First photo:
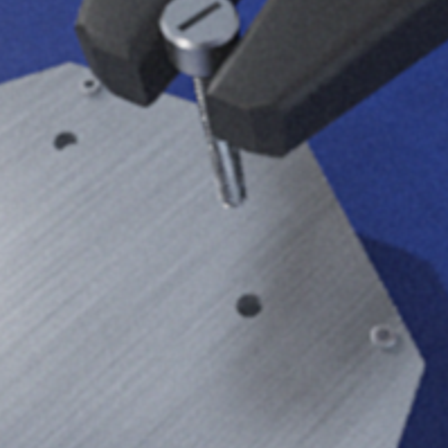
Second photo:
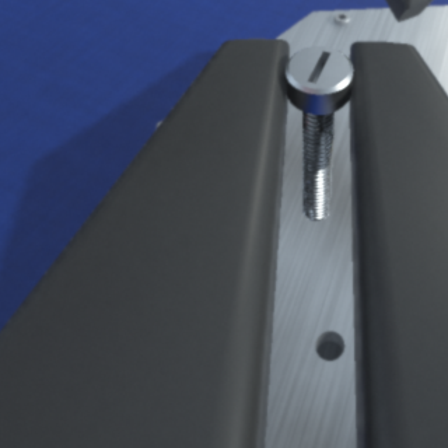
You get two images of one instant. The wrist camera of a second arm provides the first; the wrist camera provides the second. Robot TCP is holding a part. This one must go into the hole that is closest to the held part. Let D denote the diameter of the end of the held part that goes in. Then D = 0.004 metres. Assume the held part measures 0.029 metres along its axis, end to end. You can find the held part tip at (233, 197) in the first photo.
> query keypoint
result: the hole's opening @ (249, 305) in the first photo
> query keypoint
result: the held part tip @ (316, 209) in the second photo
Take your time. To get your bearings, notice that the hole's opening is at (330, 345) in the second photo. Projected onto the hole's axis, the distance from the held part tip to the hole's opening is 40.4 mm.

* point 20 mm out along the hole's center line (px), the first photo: (238, 254)
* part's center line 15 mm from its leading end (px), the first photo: (218, 118)
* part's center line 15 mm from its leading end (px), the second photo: (317, 143)
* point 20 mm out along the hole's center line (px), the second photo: (332, 291)
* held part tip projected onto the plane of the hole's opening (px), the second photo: (315, 336)
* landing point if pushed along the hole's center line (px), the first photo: (256, 317)
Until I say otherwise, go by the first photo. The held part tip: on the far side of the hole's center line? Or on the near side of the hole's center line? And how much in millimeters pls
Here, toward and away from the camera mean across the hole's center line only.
3.0 mm to the near side
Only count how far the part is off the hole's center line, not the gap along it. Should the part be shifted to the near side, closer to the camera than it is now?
No
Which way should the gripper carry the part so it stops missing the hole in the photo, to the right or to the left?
It should carry it to the left.
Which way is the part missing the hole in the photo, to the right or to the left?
It's missing it to the right.
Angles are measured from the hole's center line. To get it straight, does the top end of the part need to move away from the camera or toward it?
Toward
